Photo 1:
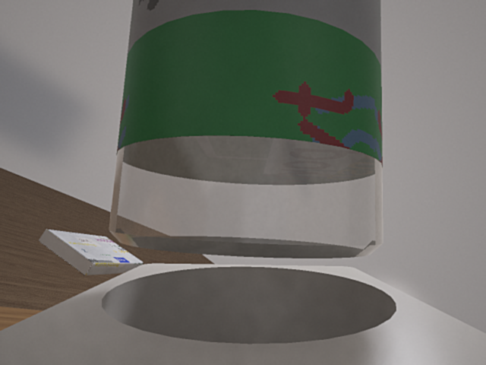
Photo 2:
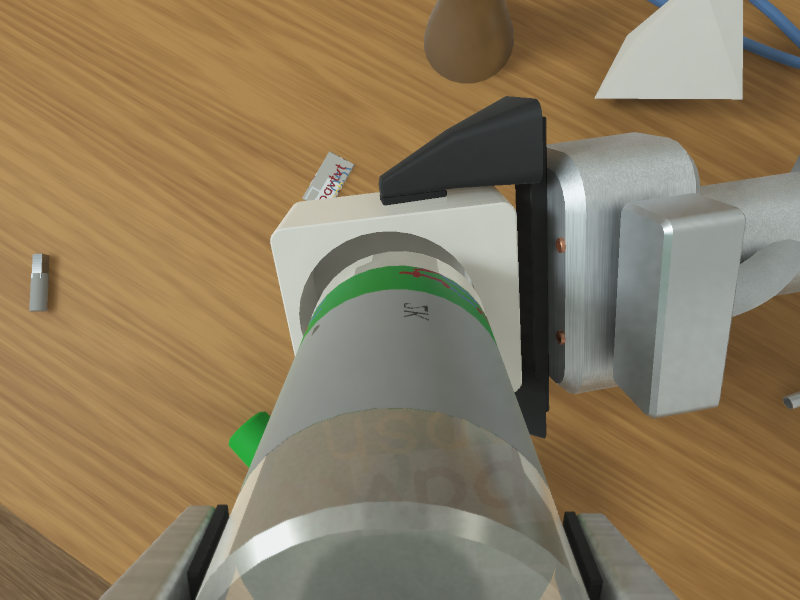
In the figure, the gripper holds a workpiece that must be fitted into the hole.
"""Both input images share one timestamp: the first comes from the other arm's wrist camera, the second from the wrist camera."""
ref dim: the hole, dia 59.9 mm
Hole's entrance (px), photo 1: (248, 288)
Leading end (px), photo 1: (245, 243)
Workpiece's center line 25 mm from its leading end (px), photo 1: (251, 131)
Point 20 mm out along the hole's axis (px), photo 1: (250, 199)
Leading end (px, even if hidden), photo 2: (399, 333)
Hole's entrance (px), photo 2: (389, 318)
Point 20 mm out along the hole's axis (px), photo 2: (389, 346)
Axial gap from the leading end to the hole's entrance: 10 mm
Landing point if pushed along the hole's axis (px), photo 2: (399, 319)
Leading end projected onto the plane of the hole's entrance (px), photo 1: (244, 292)
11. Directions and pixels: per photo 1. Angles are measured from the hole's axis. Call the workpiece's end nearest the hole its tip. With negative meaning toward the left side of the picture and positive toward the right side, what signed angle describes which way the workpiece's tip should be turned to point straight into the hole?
+2°
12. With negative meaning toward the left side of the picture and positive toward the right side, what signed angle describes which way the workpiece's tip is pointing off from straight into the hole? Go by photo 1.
-2°
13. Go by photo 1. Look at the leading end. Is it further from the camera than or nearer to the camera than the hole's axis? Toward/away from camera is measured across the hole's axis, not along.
Nearer
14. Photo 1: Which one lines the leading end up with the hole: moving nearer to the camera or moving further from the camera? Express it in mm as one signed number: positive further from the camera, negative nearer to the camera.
3
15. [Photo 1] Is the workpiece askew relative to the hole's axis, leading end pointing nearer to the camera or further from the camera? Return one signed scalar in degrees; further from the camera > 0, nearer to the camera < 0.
-1
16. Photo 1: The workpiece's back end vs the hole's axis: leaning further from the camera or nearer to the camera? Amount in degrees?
Further, 1°
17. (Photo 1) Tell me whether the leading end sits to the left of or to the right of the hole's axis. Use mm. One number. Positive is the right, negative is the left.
-1
